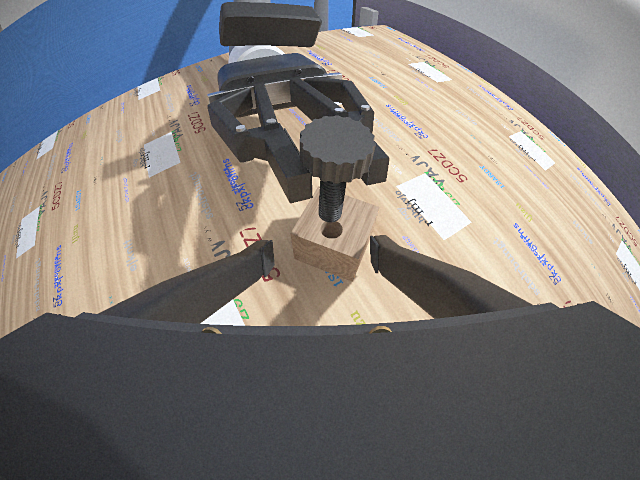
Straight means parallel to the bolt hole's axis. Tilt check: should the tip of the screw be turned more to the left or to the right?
right

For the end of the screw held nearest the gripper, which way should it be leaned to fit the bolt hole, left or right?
left

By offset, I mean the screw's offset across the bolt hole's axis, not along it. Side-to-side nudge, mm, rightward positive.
1.4 mm

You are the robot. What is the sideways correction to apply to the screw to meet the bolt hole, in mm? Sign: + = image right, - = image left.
+1.4 mm

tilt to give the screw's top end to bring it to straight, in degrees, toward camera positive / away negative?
-2°

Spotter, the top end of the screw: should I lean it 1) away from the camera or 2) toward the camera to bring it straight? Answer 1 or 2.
1

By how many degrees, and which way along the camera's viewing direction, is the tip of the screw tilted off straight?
2° away from the camera

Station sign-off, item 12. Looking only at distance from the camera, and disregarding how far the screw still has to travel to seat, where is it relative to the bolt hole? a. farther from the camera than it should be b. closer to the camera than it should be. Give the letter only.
b

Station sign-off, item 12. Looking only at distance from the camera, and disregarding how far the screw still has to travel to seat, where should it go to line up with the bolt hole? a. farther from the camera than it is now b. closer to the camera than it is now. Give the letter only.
a

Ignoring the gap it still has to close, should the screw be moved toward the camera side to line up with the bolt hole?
No
